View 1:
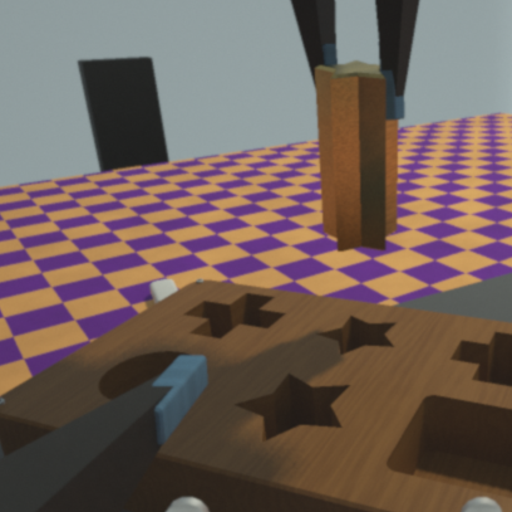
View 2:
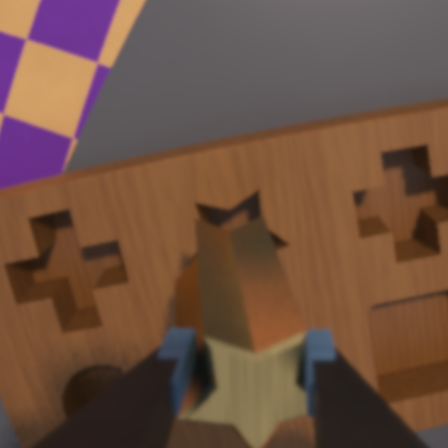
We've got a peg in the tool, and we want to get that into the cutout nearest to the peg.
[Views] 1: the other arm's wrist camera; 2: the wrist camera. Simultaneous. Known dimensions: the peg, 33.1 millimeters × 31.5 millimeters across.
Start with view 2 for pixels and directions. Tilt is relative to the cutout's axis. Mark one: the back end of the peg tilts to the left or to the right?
right

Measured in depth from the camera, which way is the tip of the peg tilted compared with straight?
Toward the camera

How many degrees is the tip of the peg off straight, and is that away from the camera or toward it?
5°, toward the camera

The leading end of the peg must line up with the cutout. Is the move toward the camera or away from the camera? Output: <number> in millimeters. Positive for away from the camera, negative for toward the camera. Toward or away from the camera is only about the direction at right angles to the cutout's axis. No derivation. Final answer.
6

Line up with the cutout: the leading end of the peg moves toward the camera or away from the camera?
away

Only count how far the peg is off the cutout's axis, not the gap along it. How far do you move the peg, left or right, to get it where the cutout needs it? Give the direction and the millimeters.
2 mm right

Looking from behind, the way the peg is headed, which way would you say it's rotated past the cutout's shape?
Clockwise.
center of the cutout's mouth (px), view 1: (359, 334)
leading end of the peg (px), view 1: (360, 238)
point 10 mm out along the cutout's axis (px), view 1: (358, 314)
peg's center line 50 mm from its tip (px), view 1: (358, 127)
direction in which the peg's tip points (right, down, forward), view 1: [-0.02, 0.86, 0.50]
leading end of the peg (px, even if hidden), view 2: (229, 259)
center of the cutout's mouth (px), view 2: (235, 238)
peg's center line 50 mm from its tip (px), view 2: (245, 340)
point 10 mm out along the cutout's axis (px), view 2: (235, 246)
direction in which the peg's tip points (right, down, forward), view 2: [-0.16, -0.38, 0.91]
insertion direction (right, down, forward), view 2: [-0.07, -0.30, 0.95]
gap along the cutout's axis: 44 mm
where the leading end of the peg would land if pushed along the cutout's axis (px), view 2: (231, 222)
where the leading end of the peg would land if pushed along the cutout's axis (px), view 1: (364, 328)

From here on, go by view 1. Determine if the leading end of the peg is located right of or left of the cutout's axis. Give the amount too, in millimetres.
right, 2 mm

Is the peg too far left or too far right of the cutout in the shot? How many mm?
Right, 2 mm

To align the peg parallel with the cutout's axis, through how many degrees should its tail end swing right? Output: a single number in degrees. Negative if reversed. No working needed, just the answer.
-1
